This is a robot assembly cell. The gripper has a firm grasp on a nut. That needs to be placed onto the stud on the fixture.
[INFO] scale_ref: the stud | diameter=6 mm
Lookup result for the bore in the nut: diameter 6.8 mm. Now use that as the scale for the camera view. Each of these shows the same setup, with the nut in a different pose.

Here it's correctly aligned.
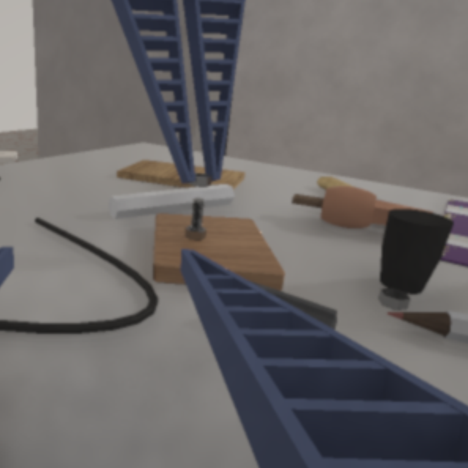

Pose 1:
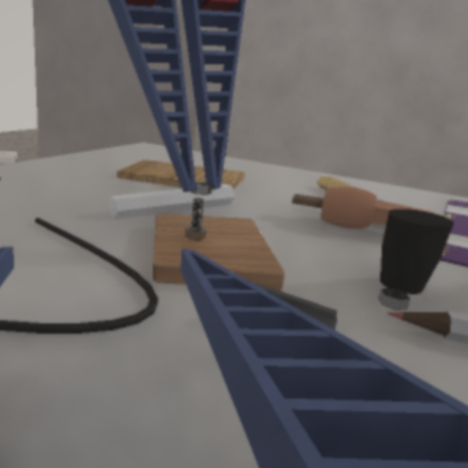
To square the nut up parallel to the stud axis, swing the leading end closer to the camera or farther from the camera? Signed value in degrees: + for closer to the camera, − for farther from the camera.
-6
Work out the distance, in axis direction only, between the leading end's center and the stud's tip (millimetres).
2.3 mm

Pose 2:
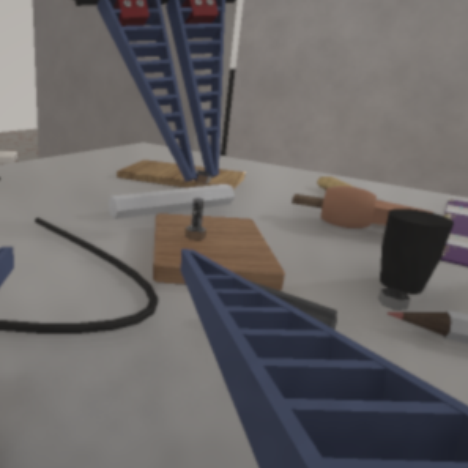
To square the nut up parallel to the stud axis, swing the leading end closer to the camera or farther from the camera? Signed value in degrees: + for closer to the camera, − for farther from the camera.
+5
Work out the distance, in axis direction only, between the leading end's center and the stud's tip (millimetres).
1.5 mm

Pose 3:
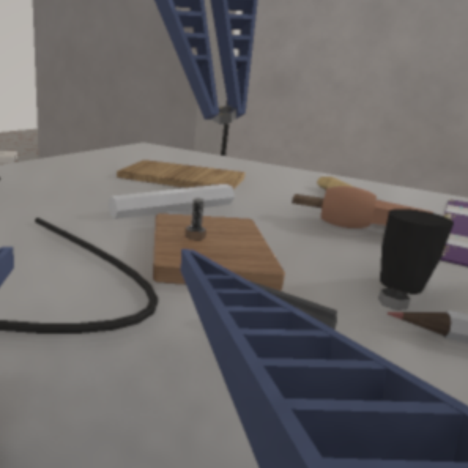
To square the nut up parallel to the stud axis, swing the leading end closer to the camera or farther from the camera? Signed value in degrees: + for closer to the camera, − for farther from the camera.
+20
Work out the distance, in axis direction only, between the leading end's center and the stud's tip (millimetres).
40.2 mm

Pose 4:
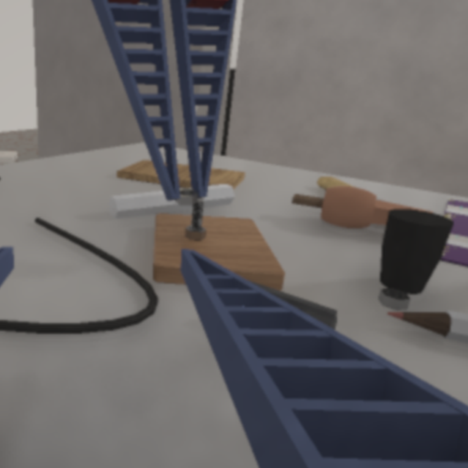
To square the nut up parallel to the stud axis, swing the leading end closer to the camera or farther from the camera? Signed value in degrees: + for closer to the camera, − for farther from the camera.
+10
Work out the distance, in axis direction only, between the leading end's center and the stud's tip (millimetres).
1.3 mm

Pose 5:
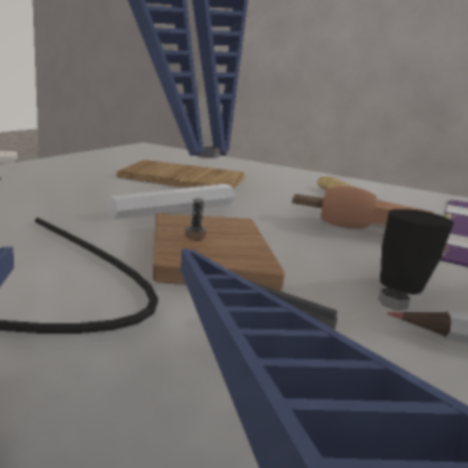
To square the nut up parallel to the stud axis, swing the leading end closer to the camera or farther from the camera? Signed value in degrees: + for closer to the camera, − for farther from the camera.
-5
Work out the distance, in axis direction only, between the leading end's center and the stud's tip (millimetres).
21.7 mm

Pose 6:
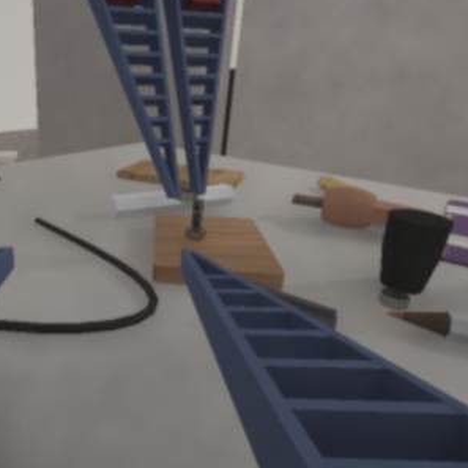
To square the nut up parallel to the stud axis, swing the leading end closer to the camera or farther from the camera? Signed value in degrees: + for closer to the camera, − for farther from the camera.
0
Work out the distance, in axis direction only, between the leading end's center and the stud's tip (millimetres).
0.4 mm

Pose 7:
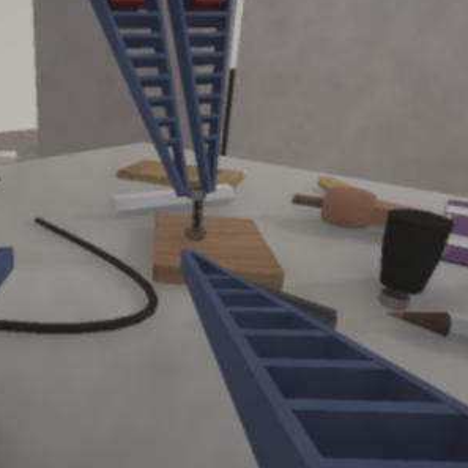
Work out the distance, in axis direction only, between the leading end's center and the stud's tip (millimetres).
0.8 mm
